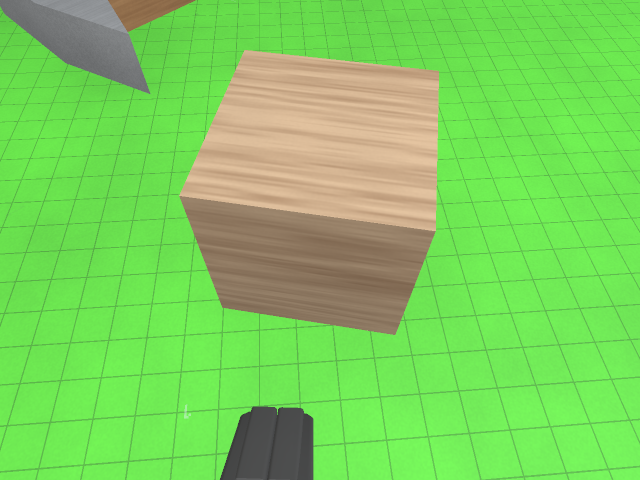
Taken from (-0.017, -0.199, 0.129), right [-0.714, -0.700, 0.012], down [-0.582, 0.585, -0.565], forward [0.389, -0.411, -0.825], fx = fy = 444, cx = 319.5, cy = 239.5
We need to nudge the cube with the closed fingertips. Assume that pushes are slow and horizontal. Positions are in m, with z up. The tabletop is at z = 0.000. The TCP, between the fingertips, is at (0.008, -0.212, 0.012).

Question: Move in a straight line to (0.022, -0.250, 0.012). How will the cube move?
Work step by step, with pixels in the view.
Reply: The push goes from (277, 418) to (340, 286).
In the view, it goes mostly up.
The center of mass is at (322, 197). Projected to the push's height, it's at (322, 229).
The push's line passes right of the center of mass.
Pushing up, right of the center of mass, turns it counterclockwise.
Answer: It slides, and turns counterclockwise by about 10° (seen from above).
